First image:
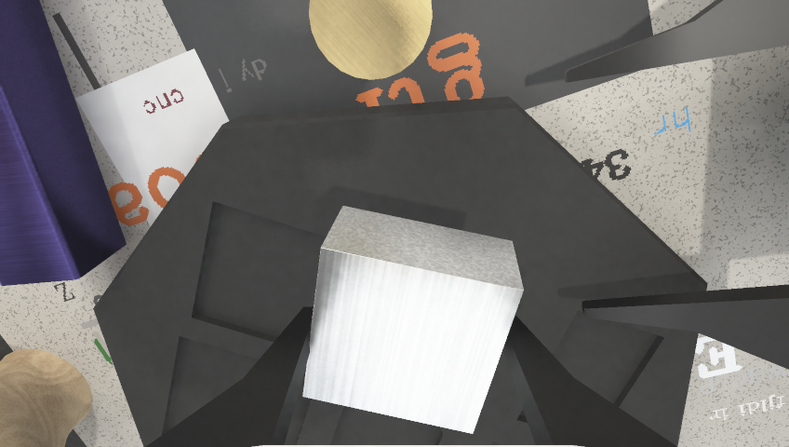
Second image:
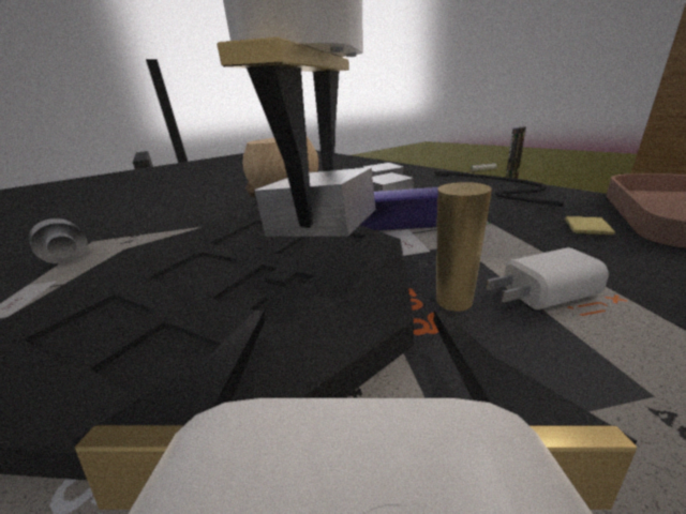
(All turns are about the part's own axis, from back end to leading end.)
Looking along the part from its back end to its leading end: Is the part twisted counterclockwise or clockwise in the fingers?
Clockwise
